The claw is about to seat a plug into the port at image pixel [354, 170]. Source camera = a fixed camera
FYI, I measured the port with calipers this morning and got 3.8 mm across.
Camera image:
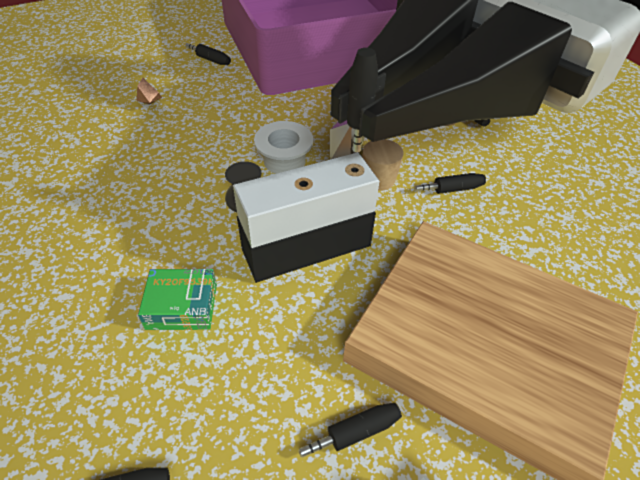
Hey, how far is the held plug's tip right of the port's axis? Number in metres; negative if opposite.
0.000
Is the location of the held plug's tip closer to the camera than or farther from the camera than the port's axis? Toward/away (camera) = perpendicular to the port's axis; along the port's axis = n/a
Closer
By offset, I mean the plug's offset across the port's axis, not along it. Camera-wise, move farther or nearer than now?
Farther
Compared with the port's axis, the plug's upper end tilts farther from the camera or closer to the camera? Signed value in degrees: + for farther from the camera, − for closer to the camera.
0.0
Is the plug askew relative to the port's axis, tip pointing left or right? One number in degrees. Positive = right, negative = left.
0.0
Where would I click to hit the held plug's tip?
(356, 150)
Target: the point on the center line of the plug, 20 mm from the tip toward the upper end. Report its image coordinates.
(360, 109)
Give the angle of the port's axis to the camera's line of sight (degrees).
49.2
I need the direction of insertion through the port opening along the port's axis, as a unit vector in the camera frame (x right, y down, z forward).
[-0.02, 0.65, 0.76]
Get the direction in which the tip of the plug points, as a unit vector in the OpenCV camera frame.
[-0.02, 0.65, 0.76]
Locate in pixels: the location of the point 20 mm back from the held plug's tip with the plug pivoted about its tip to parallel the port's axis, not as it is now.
(360, 109)
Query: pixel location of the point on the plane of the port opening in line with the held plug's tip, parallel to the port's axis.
(352, 192)
